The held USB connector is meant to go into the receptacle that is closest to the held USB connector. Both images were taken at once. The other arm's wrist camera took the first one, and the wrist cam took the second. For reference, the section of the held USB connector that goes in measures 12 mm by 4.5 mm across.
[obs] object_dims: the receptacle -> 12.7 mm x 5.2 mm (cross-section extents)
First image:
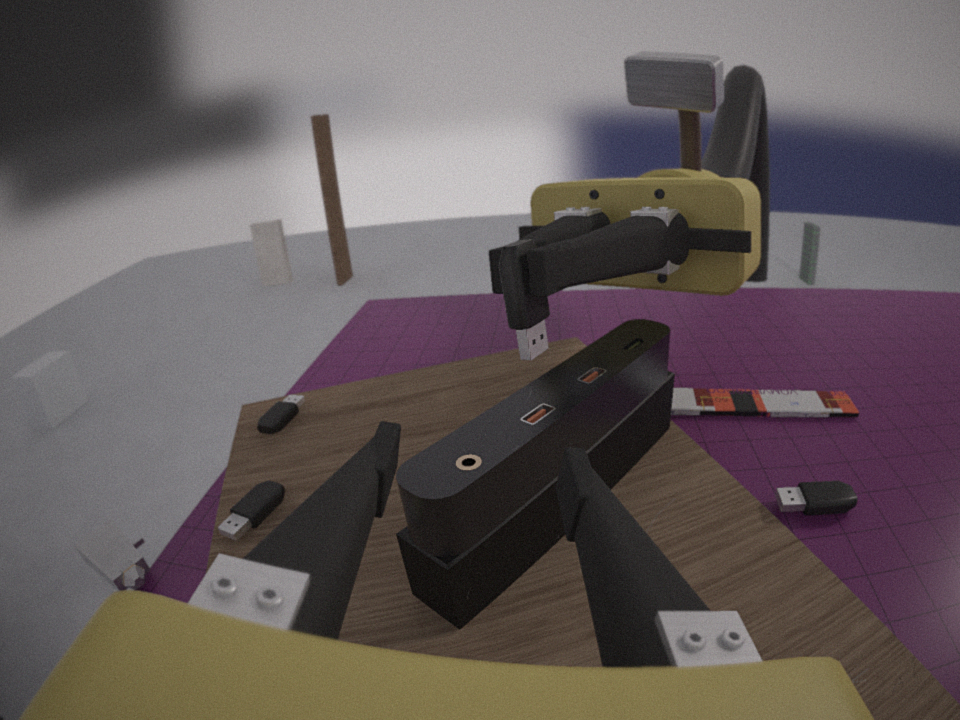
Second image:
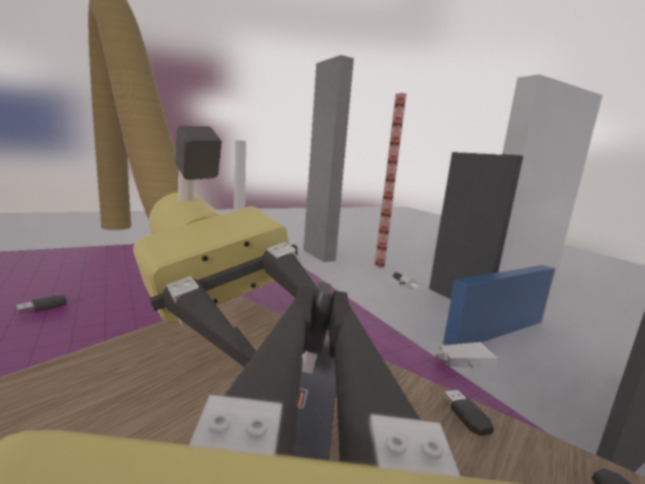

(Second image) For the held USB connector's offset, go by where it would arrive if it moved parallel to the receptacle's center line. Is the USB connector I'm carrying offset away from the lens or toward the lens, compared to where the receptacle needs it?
It's offset toward the lens.
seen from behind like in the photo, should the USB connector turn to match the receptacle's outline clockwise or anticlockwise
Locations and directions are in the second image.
clockwise
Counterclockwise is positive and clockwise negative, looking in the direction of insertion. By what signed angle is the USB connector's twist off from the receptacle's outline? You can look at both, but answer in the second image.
+7°
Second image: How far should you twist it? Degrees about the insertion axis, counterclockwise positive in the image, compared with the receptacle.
-7
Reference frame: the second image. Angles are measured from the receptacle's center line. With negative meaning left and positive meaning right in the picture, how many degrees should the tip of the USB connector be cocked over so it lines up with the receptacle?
7°
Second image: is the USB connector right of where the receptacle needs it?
yes
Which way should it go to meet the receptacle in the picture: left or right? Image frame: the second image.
Left
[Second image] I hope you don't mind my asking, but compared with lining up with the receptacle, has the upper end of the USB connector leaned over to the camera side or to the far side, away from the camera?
Camera side
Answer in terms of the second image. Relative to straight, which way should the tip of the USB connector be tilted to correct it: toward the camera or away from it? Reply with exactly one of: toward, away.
toward
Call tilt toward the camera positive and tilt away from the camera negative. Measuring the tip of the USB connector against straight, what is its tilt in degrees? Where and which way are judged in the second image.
-2°
